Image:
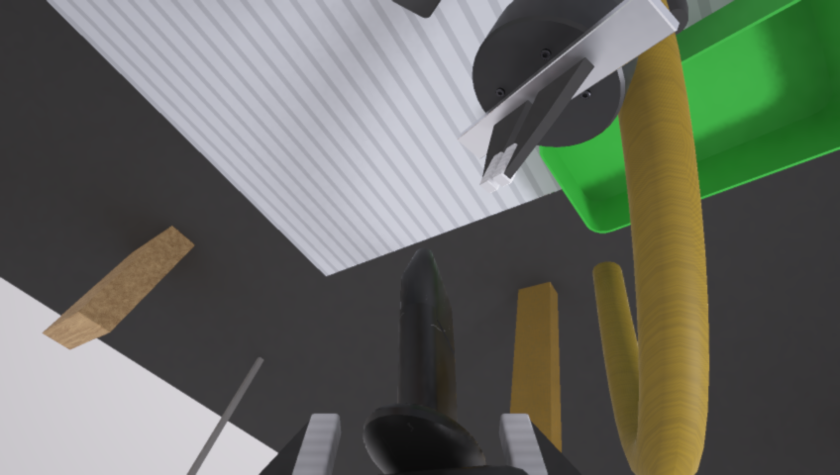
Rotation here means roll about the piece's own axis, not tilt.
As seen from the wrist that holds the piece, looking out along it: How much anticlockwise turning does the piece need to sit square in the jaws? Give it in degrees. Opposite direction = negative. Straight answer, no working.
-16.8
